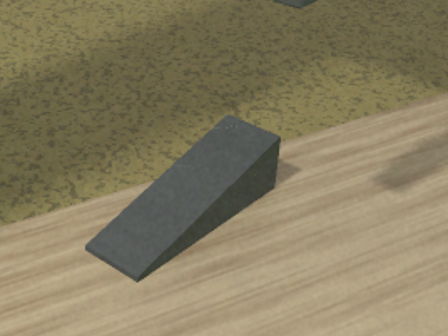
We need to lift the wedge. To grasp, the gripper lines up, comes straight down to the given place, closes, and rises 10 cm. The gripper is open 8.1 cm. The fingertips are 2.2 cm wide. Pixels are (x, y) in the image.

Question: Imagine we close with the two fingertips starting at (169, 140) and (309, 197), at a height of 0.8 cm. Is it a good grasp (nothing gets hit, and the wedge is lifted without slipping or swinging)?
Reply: Yes.
